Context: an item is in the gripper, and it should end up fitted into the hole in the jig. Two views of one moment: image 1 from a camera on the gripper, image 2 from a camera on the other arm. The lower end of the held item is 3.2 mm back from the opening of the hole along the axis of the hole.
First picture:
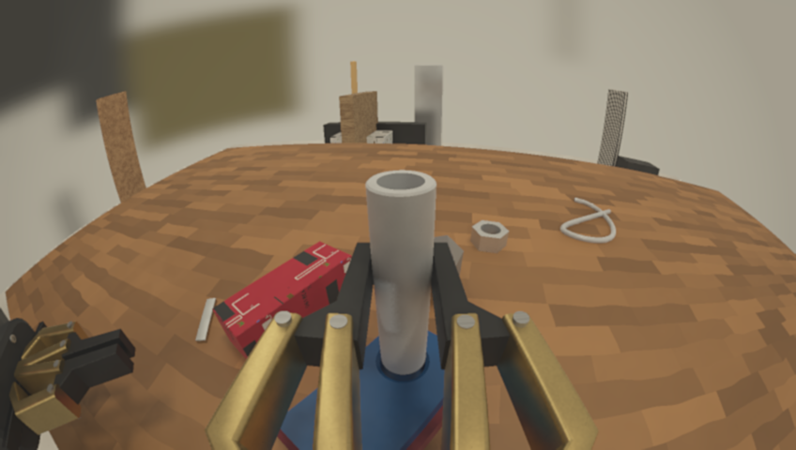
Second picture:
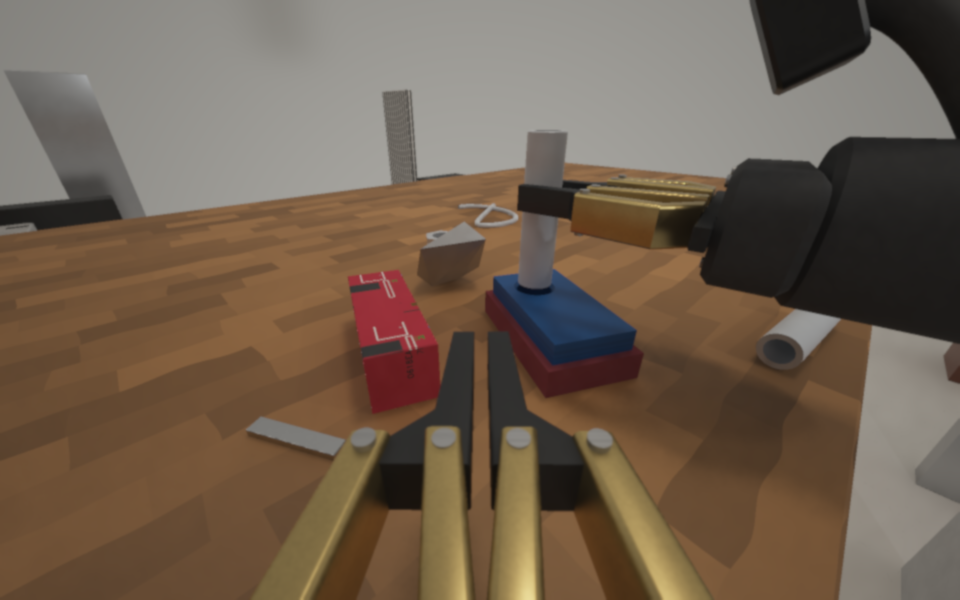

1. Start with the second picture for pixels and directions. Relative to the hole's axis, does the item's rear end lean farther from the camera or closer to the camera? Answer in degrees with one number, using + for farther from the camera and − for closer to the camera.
-0.4
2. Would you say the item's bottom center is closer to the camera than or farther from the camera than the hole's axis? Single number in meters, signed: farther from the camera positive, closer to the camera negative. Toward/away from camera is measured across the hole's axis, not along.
0.0005
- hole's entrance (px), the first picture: (402, 360)
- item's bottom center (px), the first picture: (403, 356)
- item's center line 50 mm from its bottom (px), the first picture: (402, 279)
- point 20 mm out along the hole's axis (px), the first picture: (402, 336)
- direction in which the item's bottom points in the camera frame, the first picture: [0.02, 0.87, 0.49]
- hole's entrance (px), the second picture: (534, 286)
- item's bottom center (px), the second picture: (534, 281)
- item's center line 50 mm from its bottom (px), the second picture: (541, 204)
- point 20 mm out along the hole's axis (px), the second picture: (536, 257)
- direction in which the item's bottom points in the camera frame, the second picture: [0.00, 0.88, 0.48]
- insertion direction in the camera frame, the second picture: [0.00, 0.88, 0.47]
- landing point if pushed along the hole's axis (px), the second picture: (534, 286)
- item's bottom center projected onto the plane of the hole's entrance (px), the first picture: (403, 359)
